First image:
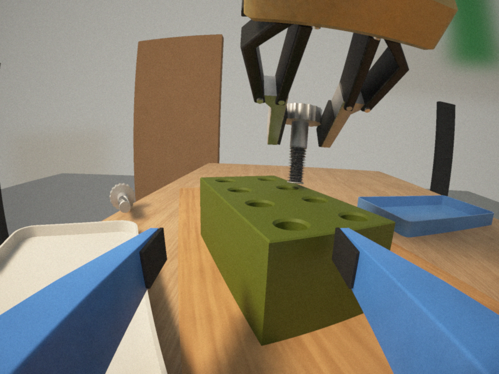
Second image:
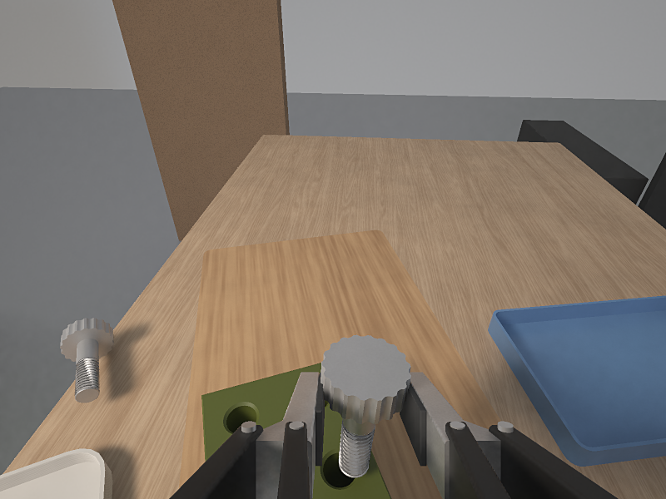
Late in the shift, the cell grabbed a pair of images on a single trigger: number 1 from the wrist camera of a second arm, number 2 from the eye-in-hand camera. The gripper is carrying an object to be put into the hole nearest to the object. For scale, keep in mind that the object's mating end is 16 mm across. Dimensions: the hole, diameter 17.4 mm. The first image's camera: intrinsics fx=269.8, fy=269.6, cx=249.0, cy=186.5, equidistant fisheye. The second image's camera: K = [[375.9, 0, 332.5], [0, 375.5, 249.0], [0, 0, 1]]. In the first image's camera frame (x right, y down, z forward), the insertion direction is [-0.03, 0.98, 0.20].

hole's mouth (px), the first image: (287, 187)
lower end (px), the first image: (295, 183)
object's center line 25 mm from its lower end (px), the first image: (297, 155)
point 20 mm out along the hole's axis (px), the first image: (288, 165)
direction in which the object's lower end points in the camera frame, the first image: [-0.08, 0.99, 0.07]
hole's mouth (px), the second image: (339, 468)
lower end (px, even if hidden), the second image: (353, 463)
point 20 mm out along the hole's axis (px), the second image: (340, 447)
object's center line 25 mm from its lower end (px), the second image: (357, 430)
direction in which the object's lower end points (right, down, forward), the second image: [-0.06, 0.89, 0.46]
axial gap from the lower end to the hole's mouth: 4.3 mm
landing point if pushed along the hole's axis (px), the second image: (353, 467)
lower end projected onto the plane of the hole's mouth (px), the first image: (295, 187)
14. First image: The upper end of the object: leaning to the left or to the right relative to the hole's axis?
right
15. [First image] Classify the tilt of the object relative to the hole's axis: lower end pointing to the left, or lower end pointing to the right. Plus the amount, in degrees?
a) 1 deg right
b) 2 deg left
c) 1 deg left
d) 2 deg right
b
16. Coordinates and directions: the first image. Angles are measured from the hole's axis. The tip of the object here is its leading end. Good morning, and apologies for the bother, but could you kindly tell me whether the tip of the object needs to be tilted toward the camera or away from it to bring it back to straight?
Away
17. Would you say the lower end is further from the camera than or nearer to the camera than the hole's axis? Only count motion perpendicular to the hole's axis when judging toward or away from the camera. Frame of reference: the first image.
further
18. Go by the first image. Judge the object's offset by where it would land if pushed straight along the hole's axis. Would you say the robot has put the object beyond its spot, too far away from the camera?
Yes
